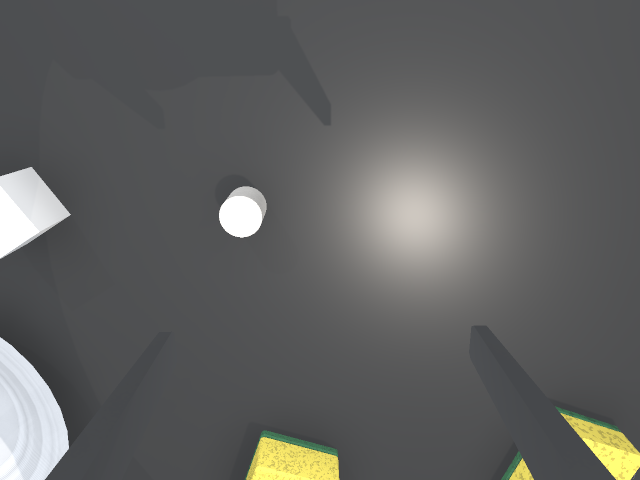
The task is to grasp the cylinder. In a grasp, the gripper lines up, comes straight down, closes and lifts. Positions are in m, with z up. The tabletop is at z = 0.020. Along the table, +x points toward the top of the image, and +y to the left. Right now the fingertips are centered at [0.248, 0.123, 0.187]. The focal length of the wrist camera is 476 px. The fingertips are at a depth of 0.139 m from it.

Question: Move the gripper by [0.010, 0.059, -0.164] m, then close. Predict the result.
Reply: A finger catches its edge, and pushes it aside.

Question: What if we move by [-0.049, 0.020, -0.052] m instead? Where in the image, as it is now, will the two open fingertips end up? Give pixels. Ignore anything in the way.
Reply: [175, 380] and [375, 376]

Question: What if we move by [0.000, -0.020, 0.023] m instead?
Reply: [230, 393] and [577, 386]
